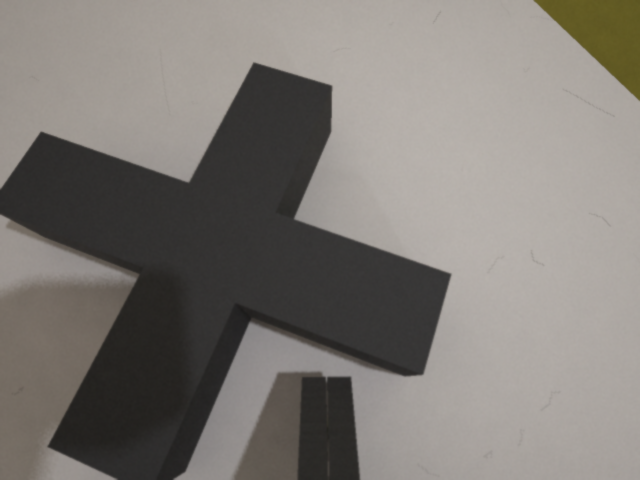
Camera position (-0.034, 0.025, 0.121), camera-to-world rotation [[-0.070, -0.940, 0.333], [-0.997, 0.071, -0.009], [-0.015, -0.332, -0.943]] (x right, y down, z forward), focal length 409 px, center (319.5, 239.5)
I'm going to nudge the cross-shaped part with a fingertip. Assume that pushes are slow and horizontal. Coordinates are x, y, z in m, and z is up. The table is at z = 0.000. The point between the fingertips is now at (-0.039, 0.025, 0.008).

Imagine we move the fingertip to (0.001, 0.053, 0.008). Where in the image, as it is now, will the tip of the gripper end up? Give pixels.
(218, 263)

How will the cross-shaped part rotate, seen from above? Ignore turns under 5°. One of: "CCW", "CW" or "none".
none

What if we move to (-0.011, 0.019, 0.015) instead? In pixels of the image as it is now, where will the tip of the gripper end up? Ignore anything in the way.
(341, 291)

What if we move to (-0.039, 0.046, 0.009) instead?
(242, 411)
